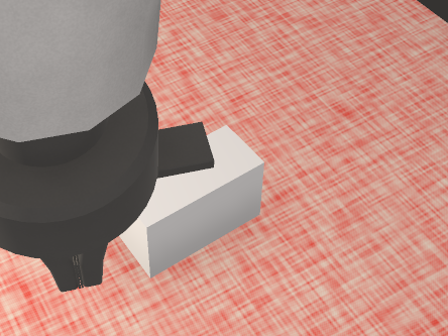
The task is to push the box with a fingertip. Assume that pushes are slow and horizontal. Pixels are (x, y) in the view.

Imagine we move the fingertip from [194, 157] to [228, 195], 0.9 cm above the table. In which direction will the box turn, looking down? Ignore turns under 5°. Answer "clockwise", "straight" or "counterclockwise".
clockwise
